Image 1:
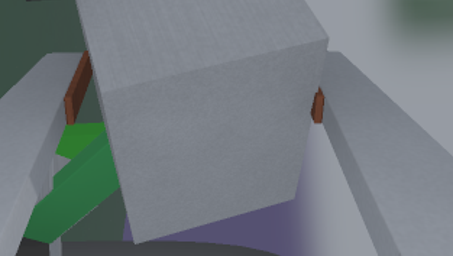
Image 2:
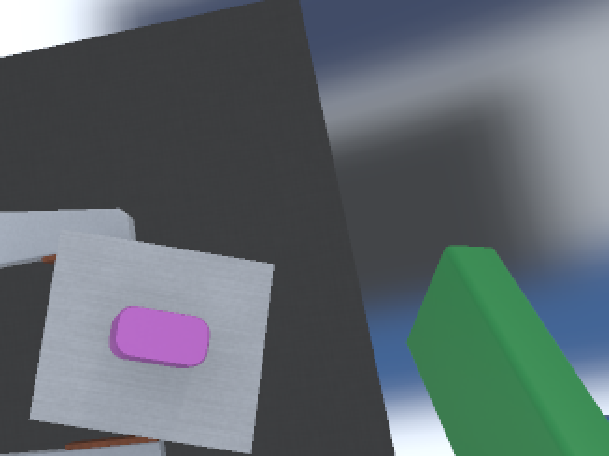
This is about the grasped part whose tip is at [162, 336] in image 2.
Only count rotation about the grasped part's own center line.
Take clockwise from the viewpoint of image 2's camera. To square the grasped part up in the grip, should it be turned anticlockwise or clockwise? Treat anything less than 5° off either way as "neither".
Anticlockwise

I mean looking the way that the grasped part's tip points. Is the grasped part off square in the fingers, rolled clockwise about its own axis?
No

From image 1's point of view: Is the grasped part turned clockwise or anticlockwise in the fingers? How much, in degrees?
16° anticlockwise

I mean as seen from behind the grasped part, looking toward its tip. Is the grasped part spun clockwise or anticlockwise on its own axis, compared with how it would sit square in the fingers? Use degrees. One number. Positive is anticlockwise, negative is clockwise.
16

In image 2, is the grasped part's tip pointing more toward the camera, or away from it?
Toward
